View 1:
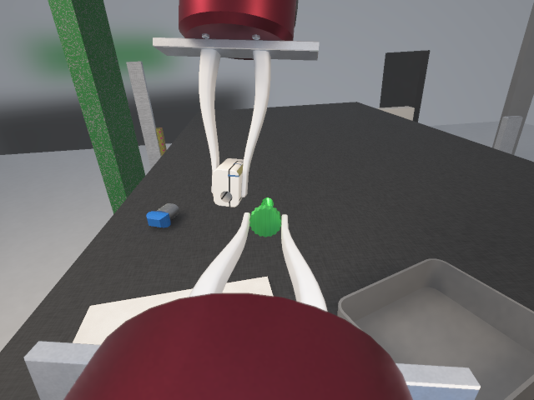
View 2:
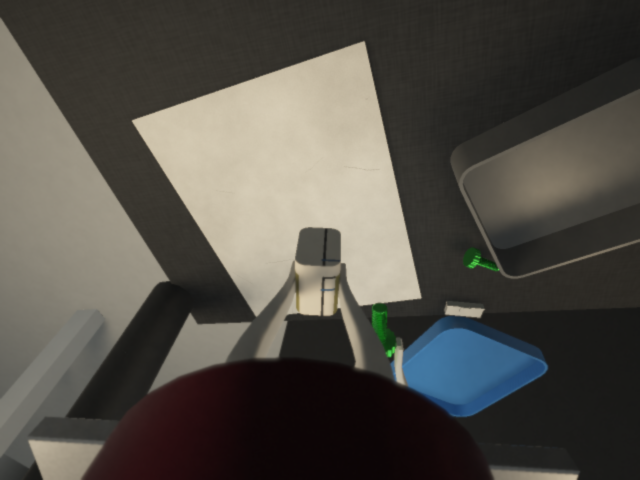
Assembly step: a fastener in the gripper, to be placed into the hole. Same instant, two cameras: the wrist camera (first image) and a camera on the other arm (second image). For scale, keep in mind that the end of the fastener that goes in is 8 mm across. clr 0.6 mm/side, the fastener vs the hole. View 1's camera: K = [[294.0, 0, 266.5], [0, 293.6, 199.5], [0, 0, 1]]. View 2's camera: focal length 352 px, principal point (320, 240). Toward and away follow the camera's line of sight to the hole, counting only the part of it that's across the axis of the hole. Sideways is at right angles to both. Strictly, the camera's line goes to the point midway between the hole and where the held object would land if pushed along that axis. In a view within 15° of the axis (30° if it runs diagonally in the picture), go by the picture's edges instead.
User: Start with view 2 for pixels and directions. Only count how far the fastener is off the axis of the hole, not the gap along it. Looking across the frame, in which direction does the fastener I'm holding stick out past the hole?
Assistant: To the right.

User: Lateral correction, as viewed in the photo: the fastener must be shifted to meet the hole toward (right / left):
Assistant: Left

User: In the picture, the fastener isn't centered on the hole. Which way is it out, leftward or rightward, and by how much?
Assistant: Rightward, 32.3 mm

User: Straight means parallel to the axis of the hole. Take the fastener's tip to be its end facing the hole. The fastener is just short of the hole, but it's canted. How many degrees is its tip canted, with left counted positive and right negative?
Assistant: +6°

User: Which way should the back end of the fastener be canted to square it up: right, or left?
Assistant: It should be canted left.

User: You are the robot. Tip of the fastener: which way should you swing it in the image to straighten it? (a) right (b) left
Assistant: a
